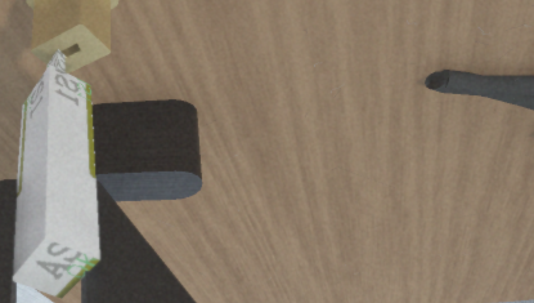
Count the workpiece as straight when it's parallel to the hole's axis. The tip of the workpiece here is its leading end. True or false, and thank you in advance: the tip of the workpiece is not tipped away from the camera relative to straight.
False

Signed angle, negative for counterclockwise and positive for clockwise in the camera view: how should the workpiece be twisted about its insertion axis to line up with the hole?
22°

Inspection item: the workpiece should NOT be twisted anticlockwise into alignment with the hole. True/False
True

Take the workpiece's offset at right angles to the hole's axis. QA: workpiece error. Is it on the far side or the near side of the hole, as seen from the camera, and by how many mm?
Far side, 2 mm

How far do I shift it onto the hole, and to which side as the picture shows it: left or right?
3 mm to the right
